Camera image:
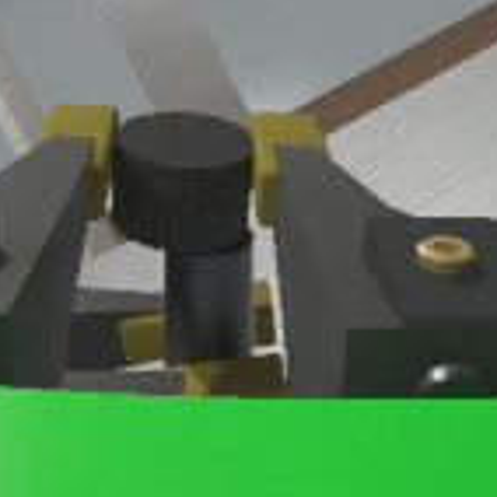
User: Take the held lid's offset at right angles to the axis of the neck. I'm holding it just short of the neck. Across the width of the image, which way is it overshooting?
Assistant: To the left.
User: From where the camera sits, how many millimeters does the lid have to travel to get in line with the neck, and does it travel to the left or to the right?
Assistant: 3.9 mm, to the right
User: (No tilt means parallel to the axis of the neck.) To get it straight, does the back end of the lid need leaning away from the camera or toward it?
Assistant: Away from the camera
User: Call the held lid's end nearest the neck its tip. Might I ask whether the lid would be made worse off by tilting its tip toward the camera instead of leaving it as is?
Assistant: No
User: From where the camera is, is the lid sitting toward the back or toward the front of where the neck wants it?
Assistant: back
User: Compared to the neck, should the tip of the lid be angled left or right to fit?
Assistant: Right.
